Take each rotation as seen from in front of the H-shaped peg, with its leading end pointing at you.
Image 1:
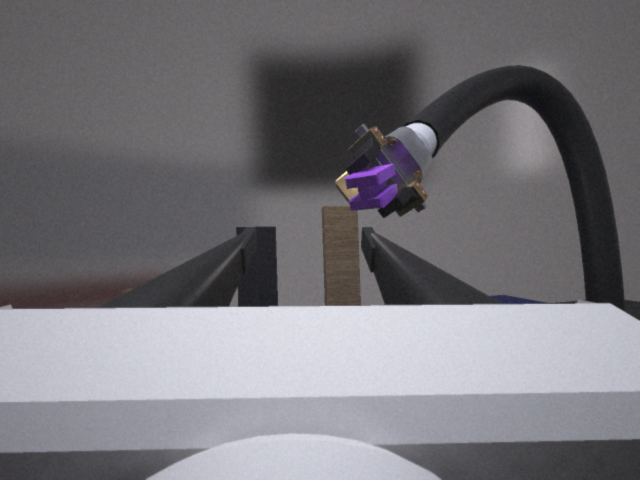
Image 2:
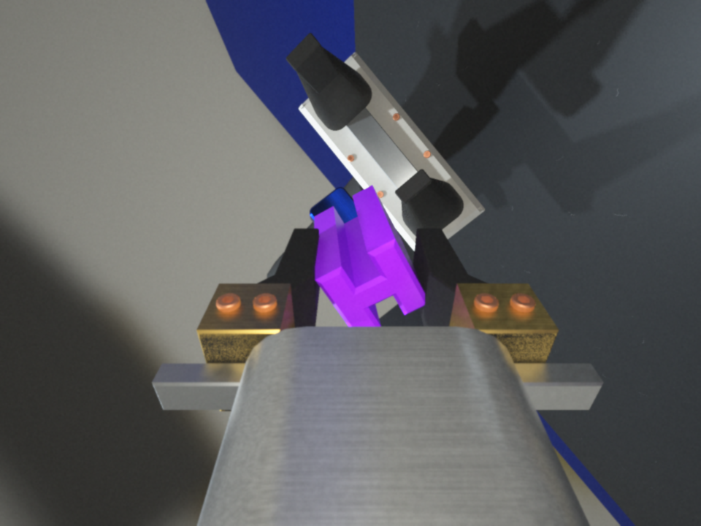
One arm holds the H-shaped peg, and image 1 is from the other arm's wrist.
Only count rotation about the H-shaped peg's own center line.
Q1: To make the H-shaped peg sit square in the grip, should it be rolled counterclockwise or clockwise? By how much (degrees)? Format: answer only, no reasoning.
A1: counterclockwise, 28 degrees
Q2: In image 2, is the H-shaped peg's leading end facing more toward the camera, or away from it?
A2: away
